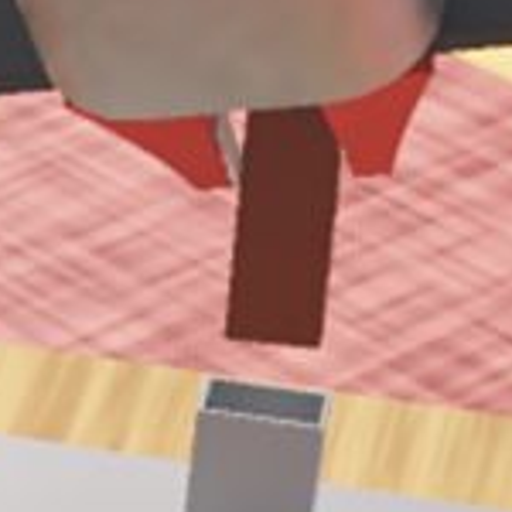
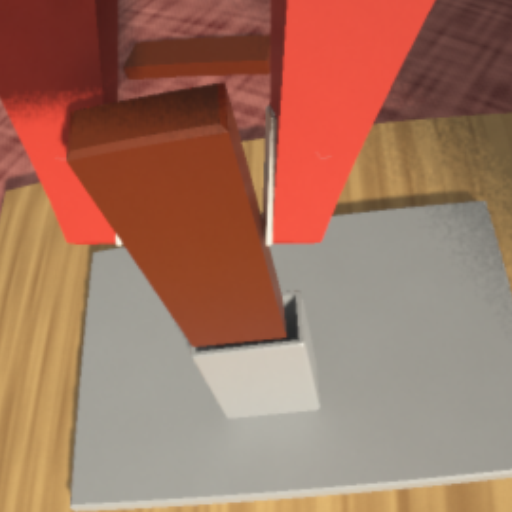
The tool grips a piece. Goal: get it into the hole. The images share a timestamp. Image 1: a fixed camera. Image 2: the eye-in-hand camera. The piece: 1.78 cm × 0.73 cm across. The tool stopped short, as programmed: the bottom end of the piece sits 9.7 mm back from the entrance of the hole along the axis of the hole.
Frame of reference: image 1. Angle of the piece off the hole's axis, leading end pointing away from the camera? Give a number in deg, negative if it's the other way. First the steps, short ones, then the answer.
Leading end at (273, 339)
30 mm back along its center line: (289, 188)
If it were straight, that would be at (292, 199)
The difference has a component of 12.2 px farther from the camera
At about 2.7 px/mm, that's 12.2 / 2.7 = 4.5 mm
Its back end leans asin(4.5 / 30) = 9° that way, so its leading end points closer to the camera
So: -9
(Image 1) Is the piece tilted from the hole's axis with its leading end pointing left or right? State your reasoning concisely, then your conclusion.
Leading end at (273, 339)
30 mm back along its center line: (289, 188)
If it were straight, that would be at (292, 199)
The difference has a component of 4.4 px left
At about 5.6 px/mm, that's 4.4 / 5.6 = 0.8 mm
Its back end leans asin(0.8 / 30) = 2° that way, so its leading end points right
So: right
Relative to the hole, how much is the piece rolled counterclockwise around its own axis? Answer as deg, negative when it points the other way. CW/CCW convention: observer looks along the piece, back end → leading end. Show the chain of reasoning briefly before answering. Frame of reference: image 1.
Across its leading end, its midline runs from (229, 334) to (317, 344)
Matched to the hole, that would run from (229, 334) to (317, 344)
So it's rolled about 0°
So: 0
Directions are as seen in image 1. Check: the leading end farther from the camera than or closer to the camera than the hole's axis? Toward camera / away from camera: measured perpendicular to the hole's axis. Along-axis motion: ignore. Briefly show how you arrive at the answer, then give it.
Image 1: leading end at (273, 339), hole at (264, 401)
Image 2: leading end at (238, 325), hole at (245, 322)
Let g be the gap along the axis, d the offset away from image 1's camera, and s the offset to the right in image 1
s ≈ 0.0 mm
In image 1 it looks 11.6 mm out along the axis: 0.84 g + 0.53 d = 11.6
In image 2 it looks 0.0 mm out along the axis: 0.53 g - 0.82 d + 0.19 s = 0.0
Solving: g = 9.8 mm, d = 6.3 mm
So: farther
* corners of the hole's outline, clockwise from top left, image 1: (211, 377), (326, 394), (319, 425), (203, 408)
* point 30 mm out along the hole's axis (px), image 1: (283, 262)
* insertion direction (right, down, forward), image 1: [0.01, 0.81, 0.59]
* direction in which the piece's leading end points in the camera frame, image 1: [0.00, 0.89, 0.46]
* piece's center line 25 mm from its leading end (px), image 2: (212, 267)
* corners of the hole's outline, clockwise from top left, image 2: (195, 306), (295, 294), (299, 339), (195, 351)
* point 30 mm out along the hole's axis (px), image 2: (211, 234)
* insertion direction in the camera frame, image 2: [0.24, 0.38, 0.89]
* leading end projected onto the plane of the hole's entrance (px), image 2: (248, 349)
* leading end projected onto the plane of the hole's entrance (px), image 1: (267, 383)
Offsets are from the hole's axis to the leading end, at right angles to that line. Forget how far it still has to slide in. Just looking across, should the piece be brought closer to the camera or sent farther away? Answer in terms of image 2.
farther away
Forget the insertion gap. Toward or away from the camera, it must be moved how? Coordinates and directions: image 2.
Away from the camera
